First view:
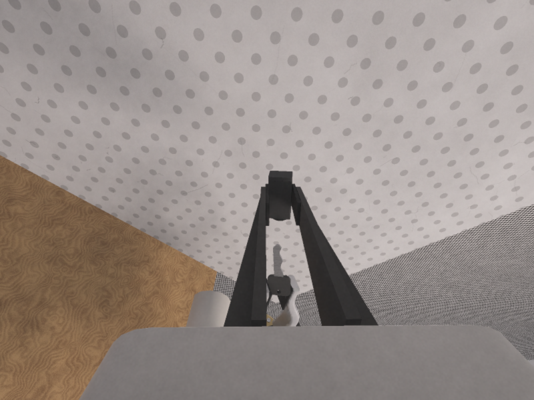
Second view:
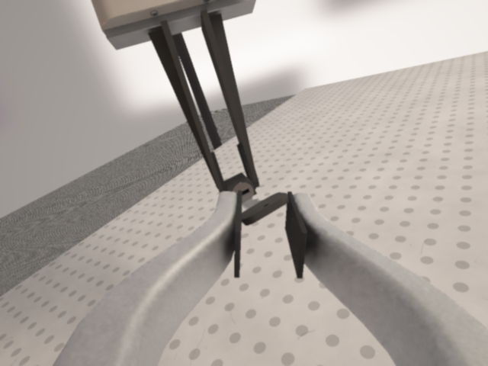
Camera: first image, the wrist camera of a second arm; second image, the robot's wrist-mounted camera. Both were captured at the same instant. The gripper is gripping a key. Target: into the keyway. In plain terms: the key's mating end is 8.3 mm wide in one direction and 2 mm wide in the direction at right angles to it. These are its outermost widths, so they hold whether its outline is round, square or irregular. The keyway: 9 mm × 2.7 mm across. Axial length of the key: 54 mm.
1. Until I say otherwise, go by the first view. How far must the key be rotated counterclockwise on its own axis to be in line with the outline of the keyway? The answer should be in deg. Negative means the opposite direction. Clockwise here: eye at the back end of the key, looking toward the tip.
-3
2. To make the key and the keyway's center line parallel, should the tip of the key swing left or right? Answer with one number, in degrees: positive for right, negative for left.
2
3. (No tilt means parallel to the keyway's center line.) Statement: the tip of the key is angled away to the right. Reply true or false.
false
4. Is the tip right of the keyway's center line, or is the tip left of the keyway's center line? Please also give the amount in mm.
Left, 2 mm
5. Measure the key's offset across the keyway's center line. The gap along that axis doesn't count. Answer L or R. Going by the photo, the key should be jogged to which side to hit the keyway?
R
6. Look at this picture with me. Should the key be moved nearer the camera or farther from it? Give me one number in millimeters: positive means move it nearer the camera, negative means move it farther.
-2 mm
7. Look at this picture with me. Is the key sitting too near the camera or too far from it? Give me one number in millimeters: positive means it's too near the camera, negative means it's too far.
+2 mm
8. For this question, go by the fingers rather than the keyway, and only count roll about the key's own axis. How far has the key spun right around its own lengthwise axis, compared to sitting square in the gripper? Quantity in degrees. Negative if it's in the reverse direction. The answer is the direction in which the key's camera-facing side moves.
-31
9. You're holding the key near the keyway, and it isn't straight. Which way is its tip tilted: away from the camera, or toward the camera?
away
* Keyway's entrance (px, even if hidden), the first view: (280, 215)
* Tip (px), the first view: (277, 244)
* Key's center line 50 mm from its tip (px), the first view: (279, 291)
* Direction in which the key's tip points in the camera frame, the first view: [-0.04, -0.93, -0.37]
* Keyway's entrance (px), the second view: (243, 193)
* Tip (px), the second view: (248, 201)
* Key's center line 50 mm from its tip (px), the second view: (266, 209)
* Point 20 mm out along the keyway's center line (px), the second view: (249, 200)
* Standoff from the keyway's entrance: 29 mm
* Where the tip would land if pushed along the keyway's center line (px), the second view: (239, 190)
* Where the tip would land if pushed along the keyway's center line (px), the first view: (278, 217)
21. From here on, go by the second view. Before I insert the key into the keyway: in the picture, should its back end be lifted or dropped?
Dropped
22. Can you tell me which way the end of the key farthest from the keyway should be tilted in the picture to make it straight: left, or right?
Right
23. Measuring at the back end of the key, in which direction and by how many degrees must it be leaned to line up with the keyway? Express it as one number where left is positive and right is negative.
-2°
